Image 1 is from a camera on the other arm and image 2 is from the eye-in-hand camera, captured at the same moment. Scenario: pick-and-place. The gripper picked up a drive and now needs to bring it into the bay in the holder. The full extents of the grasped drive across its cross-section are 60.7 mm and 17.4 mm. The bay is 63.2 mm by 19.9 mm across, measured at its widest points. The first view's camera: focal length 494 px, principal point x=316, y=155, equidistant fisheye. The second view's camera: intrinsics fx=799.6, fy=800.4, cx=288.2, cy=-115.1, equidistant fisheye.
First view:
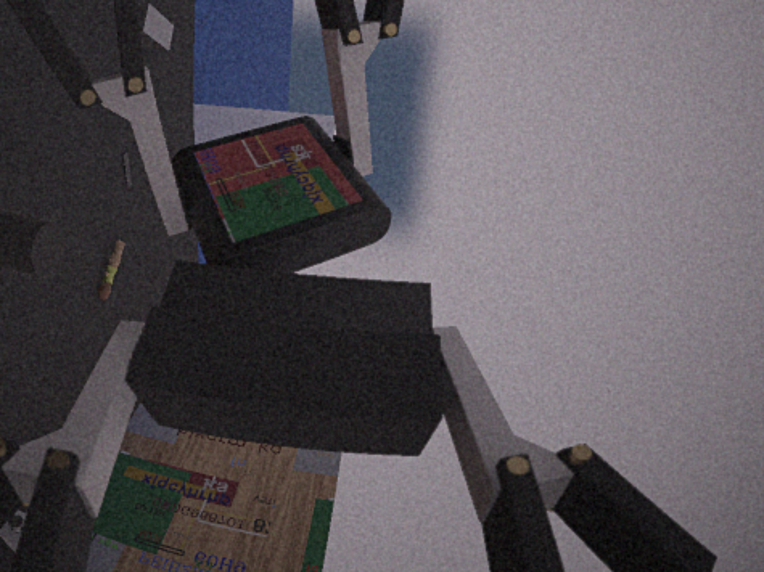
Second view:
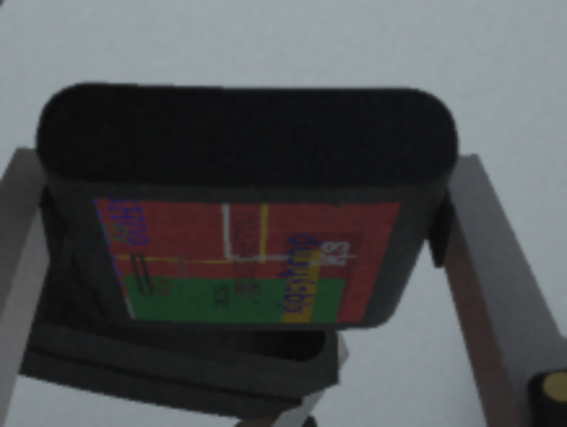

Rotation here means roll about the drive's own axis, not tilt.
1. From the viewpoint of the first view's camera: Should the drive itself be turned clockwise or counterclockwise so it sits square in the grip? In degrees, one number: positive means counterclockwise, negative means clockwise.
0.0
